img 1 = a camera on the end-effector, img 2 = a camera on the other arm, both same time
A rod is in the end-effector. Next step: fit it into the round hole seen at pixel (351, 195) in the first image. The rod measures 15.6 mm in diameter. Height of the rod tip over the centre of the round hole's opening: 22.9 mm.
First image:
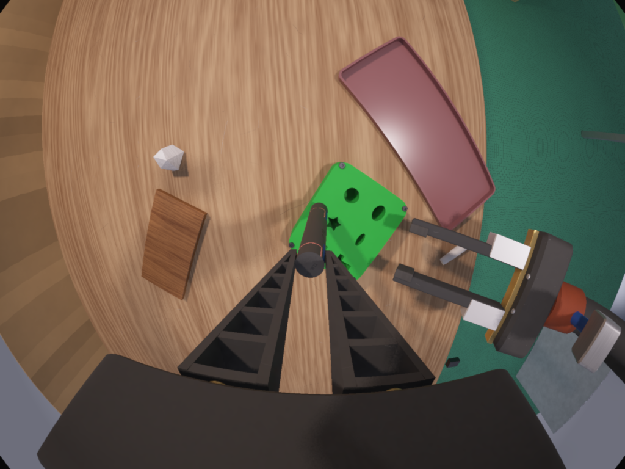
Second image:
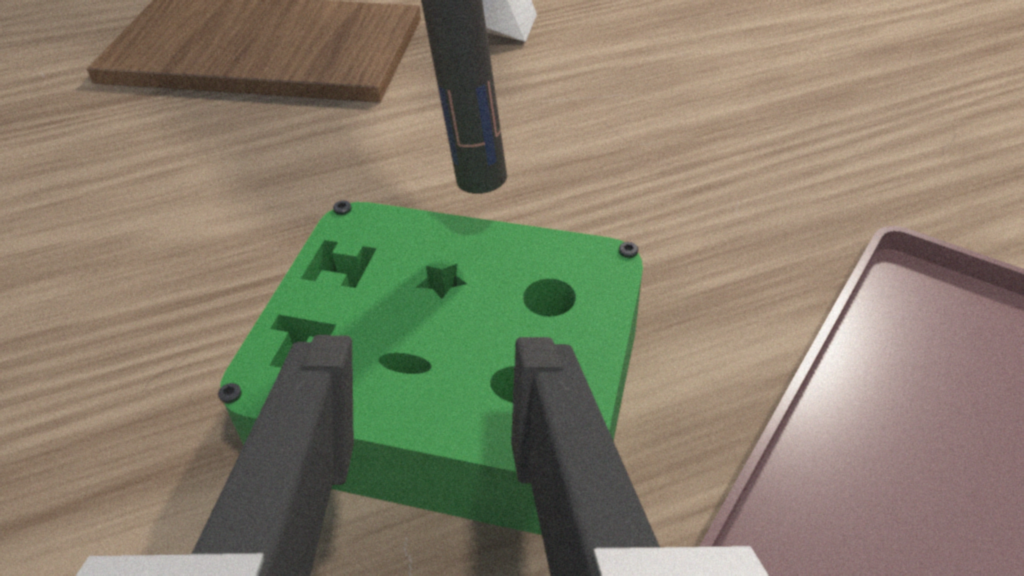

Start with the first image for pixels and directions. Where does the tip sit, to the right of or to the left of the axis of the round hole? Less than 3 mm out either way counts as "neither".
left
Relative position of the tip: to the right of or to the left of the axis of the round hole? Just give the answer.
left
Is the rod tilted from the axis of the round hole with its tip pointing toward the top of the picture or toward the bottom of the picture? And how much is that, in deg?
4° up
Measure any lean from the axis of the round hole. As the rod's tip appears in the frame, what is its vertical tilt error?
Tip tilted up
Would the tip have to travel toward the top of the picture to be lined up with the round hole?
yes
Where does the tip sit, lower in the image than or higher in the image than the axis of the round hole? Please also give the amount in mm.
10 mm lower
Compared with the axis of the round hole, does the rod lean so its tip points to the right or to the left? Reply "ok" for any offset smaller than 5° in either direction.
ok
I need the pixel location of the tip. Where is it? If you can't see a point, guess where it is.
[319, 210]
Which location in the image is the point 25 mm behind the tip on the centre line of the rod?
[317, 219]
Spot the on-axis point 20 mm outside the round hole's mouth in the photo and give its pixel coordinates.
[355, 199]
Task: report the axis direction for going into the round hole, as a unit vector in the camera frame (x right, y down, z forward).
[0.01, -0.32, 0.95]
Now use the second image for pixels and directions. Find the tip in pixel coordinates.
[481, 178]
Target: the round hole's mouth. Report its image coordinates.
[549, 297]
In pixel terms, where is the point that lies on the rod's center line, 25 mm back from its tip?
[469, 105]
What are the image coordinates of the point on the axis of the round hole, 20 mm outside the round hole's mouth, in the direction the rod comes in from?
[549, 247]
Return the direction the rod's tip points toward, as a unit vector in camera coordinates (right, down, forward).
[0.11, 0.72, 0.68]
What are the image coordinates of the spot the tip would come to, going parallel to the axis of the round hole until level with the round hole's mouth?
[485, 234]
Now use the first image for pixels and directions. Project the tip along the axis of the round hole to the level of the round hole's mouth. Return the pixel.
[318, 205]
